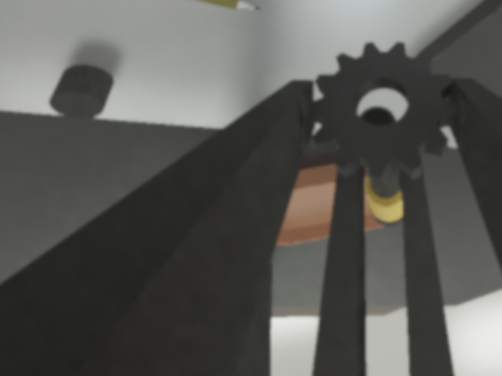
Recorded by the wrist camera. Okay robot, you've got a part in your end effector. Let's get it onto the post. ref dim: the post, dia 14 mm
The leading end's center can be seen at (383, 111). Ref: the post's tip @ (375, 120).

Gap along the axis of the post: 6.2 mm
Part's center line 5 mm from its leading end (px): (381, 104)
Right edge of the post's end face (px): (390, 118)

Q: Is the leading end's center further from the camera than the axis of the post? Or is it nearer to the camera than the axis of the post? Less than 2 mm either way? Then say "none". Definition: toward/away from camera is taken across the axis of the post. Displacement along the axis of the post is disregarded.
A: none

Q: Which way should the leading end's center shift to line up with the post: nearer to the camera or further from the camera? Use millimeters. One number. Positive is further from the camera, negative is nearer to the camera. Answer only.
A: 0.4
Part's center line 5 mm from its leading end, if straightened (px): (382, 103)
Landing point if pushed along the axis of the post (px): (384, 120)
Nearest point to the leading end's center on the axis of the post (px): (374, 111)

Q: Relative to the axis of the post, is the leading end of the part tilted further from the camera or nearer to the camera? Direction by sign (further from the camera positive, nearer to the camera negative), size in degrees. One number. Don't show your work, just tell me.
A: 2.1
